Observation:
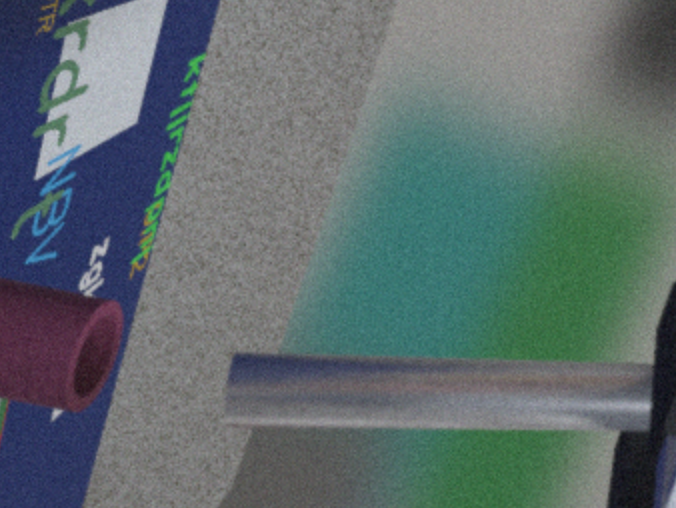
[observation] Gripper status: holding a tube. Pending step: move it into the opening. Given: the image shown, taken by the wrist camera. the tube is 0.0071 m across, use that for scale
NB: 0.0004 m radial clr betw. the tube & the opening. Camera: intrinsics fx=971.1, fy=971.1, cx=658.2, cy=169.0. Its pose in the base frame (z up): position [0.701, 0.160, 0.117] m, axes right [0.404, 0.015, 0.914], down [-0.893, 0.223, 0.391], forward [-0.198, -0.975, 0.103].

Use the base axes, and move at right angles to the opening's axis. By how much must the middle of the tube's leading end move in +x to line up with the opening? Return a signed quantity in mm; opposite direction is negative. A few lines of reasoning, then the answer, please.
Move down in the image ≈ -0.6 mm, along [-0.86, 0.49, 0.17]
Move away from the camera ≈ -1.6 mm, along [-0.49, -0.87, 0.03]
x: -0.6 × -0.86 + -1.6 × -0.49 = 1.3 mm
Final answer: 1.3
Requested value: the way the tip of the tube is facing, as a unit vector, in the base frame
[-0.27, 0.21, -0.94]
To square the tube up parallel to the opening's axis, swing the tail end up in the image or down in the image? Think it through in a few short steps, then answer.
Tip at (232, 389)
30 mm back along its center line: (540, 395)
If it were straight, that would be at (535, 448)
The difference has a component of 53.9 px up in the image
At about 10.1 px/mm, that's 53.9 / 10.1 = 5.3 mm
Its tail end leans asin(5.3 / 30) = 10° that way, so its tip points down in the image
Final answer: Down
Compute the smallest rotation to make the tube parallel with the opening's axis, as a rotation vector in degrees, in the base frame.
[-9, -7, 1]
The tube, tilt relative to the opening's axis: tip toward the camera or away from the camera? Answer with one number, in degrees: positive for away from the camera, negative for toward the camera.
-5
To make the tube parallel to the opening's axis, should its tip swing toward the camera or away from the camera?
Away
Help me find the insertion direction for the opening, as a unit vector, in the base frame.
[-0.16, 0.05, -0.99]
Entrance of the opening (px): (95, 355)
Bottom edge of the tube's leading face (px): (227, 426)
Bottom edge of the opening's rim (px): (80, 397)
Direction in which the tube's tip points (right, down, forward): [-0.97, -0.08, -0.24]
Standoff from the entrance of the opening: 12.4 mm
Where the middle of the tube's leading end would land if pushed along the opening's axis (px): (99, 363)
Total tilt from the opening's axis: 11°
